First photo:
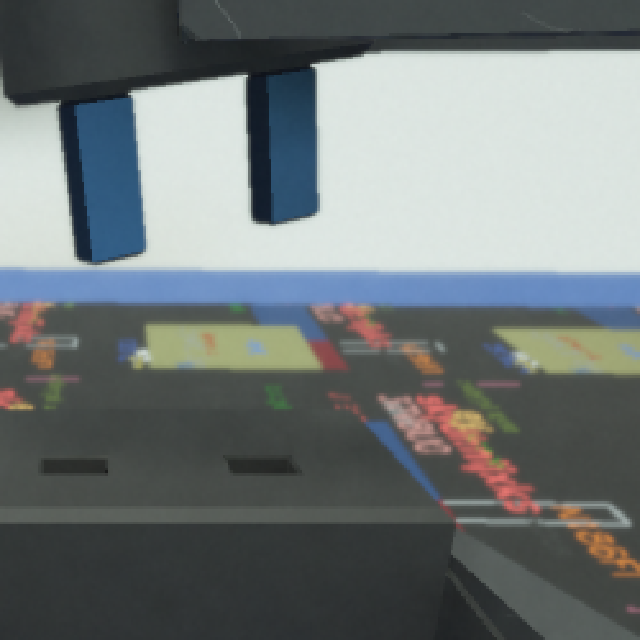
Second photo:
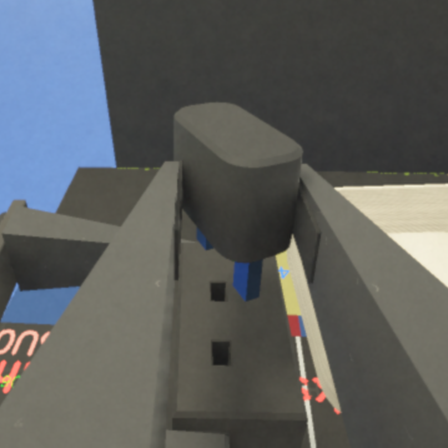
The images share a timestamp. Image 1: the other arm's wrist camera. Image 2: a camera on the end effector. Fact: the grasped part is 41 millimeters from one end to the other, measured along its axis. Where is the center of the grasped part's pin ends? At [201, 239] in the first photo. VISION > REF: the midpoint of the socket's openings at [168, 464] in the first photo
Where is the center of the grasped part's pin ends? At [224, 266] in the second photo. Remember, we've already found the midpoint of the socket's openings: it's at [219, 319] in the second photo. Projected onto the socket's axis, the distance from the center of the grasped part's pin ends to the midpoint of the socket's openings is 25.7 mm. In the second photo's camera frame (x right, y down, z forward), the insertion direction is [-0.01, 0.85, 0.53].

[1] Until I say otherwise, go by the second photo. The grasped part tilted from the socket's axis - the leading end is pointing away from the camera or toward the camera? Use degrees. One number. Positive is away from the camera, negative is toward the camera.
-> -8
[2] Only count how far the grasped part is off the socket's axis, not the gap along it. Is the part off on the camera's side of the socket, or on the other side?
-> the camera's side
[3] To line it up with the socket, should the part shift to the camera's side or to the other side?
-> the other side
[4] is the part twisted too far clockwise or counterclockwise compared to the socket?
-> counterclockwise
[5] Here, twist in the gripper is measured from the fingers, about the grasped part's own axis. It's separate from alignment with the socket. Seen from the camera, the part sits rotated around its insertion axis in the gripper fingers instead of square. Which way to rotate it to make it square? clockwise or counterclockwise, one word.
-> clockwise
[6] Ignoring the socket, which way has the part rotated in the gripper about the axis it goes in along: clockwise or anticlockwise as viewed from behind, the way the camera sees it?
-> anticlockwise
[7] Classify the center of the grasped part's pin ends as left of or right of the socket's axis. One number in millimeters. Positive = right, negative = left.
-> 0
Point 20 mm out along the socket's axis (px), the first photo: [177, 293]
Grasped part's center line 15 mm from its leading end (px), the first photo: [191, 86]
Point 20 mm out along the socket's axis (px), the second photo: [222, 274]
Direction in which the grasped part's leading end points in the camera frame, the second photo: [-0.01, 0.91, 0.42]
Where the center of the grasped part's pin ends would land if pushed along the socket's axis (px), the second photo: [220, 326]
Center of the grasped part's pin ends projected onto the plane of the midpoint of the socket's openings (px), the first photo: [187, 463]
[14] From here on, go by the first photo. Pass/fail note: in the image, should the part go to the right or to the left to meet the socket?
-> To the left
